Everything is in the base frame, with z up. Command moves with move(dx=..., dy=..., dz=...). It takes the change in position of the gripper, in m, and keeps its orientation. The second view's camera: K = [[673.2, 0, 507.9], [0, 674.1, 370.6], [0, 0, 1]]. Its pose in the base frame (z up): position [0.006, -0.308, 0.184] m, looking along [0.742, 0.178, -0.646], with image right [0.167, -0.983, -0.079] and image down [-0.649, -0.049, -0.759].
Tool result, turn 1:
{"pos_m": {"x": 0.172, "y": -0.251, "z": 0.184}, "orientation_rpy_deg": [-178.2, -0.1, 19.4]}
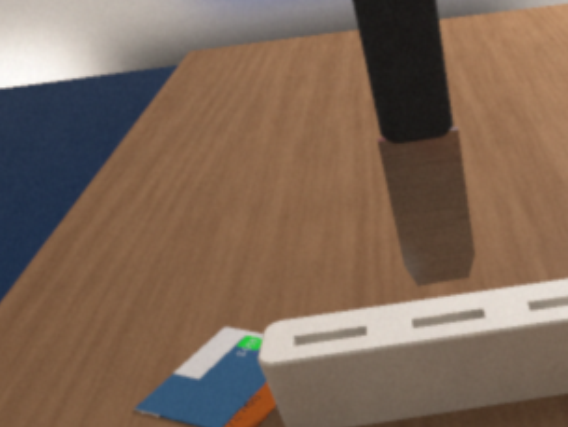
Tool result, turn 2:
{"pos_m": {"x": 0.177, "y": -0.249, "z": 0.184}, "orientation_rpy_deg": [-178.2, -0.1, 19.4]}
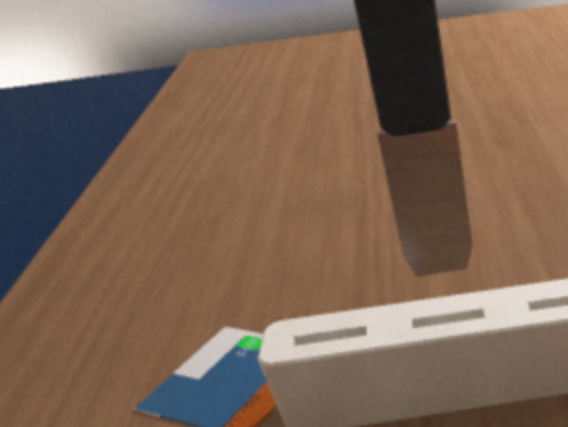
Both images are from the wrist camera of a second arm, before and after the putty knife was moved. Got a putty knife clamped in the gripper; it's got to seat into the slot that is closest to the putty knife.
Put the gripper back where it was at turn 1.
move(dx=-0.005, dy=-0.002, dz=0.000)
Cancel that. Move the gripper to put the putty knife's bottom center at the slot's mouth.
move(dx=0.003, dy=0.002, dz=-0.020)
